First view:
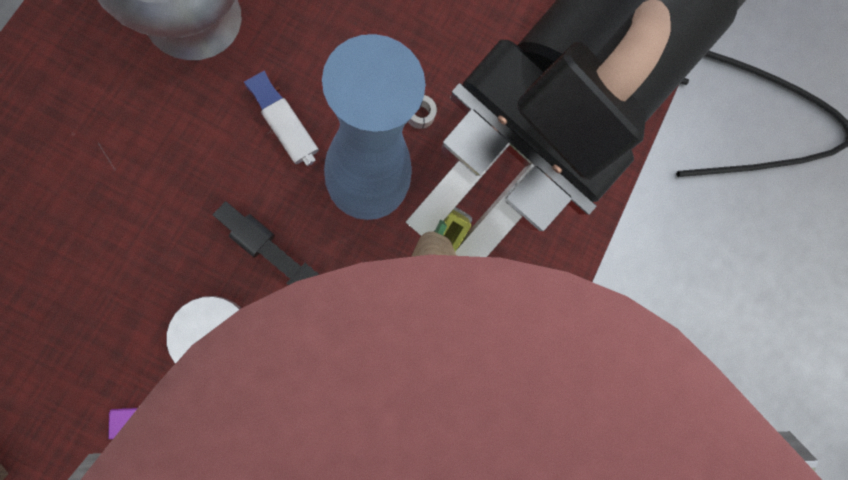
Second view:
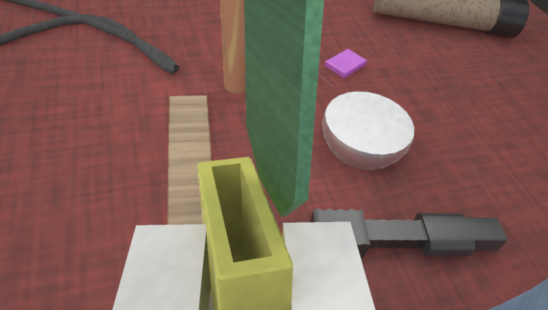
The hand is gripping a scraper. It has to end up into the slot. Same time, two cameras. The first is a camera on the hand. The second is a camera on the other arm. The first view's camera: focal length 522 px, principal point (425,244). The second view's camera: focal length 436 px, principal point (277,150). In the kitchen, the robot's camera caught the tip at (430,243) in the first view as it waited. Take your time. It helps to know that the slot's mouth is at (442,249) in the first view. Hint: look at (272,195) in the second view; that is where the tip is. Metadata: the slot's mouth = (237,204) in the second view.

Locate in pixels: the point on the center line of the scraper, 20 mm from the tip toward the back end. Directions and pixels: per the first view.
(430,248)
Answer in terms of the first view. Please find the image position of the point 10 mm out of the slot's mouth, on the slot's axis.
(442,253)
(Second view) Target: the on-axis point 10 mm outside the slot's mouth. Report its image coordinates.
(235,154)
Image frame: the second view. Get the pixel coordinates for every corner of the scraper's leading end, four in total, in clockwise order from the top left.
(259,177), (264,176), (287,215), (281,217)
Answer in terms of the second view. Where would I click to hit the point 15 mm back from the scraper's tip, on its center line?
(274,120)
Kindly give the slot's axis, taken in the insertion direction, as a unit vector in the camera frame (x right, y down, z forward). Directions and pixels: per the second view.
[-0.01, 0.88, 0.48]
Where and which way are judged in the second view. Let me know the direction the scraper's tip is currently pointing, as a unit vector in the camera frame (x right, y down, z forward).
[-0.02, 0.85, 0.53]
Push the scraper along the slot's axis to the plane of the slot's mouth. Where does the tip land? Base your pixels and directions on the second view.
(272,199)
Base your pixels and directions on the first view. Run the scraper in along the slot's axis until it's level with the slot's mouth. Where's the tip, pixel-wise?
(430,243)
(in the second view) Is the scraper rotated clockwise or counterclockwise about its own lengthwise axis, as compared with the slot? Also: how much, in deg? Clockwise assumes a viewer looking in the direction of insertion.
6 degrees counterclockwise
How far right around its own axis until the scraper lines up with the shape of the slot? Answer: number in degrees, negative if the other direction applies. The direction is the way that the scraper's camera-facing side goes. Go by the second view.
-6
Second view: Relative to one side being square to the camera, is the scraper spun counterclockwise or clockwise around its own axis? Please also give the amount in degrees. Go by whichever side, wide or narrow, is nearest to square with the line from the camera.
20 degrees counterclockwise
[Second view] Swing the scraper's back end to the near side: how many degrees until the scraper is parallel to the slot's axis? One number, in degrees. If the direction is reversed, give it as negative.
-4
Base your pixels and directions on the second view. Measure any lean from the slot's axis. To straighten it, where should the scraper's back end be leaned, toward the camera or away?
It should be leaned away from the camera.
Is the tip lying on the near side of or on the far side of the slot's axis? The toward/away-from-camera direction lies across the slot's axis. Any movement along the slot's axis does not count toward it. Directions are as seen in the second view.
far side
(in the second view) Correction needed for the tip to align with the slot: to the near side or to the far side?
near side
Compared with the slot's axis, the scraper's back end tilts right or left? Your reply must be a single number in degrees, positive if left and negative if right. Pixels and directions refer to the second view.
-1
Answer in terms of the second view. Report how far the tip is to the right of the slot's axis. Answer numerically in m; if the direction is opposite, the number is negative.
0.0061
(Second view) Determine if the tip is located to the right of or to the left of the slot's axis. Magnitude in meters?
0.0061 m right
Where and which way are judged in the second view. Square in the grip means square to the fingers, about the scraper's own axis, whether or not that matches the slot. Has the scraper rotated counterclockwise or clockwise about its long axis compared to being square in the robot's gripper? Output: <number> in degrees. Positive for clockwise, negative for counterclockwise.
27
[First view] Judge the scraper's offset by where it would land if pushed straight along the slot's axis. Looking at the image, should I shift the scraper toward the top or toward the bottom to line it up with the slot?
Shift it toward the bottom of the image.
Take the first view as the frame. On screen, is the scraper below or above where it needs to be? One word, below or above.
above
